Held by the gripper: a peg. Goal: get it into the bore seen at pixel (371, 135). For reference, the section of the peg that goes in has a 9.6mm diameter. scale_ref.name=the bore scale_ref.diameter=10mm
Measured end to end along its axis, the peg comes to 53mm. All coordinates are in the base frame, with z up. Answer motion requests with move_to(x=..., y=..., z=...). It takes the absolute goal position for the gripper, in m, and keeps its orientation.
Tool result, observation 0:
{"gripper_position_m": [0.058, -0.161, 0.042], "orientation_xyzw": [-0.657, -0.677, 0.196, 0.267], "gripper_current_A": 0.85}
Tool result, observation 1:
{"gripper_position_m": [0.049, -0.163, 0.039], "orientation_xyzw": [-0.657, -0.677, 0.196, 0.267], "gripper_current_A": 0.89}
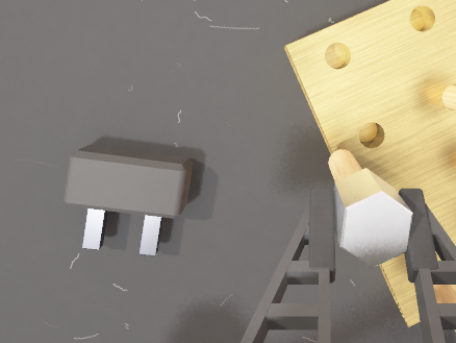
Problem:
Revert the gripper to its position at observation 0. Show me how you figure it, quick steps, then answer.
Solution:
Now at [0.049, -0.163, 0.039]
Move by [0.009, 0.002, 0.003]
x: 0.049 + 0.009 = 0.058
y: -0.163 + 0.002 = -0.161
z: 0.039 + 0.003 = 0.042
Answer: move_to(x=0.058, y=-0.161, z=0.042)

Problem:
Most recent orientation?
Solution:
[-0.657, -0.677, 0.196, 0.267]

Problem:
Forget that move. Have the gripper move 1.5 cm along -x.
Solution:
move_to(x=0.034, y=-0.163, z=0.039)
